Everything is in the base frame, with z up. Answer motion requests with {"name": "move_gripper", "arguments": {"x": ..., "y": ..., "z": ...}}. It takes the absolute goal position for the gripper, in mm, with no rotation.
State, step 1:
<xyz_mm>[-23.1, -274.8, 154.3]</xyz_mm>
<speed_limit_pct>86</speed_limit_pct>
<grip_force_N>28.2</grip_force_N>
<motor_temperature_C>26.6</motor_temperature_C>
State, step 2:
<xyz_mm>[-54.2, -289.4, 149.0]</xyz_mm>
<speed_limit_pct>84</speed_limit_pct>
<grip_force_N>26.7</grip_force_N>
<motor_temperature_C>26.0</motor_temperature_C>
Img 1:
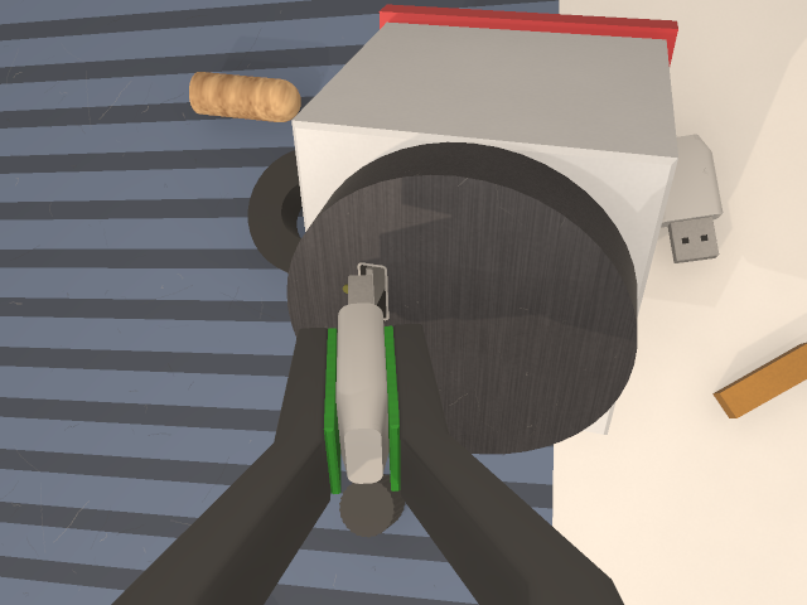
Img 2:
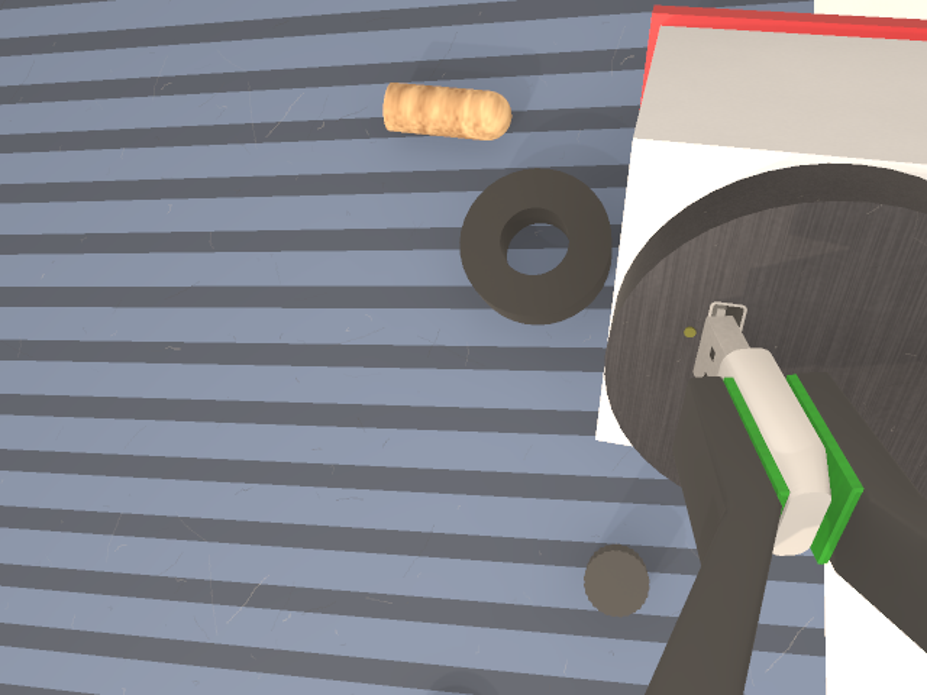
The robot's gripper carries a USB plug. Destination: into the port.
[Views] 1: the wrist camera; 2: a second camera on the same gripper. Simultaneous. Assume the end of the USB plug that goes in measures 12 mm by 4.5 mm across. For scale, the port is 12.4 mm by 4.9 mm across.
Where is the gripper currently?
[-54.2, -289.4, 149.0]
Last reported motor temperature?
26.0 C
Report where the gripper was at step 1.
[-23.1, -274.8, 154.3]
